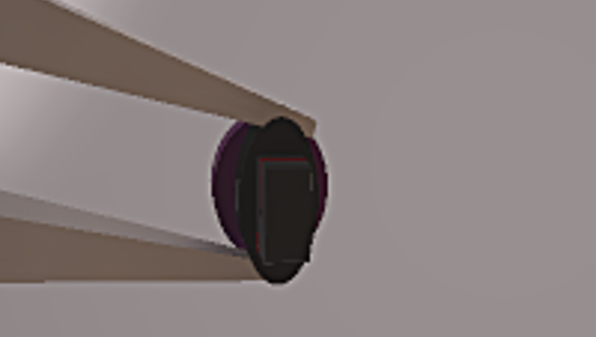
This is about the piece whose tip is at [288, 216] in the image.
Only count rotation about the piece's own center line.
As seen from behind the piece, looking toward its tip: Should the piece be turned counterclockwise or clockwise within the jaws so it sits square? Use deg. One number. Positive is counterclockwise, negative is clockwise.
14

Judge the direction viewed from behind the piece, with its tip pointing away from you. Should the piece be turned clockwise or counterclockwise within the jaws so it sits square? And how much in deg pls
counterclockwise, 14°

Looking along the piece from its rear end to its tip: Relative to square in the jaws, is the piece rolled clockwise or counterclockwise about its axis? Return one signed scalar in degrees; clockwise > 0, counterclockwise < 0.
14

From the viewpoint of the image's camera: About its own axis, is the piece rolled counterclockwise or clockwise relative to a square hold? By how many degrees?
counterclockwise, 14°

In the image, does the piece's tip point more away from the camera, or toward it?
toward
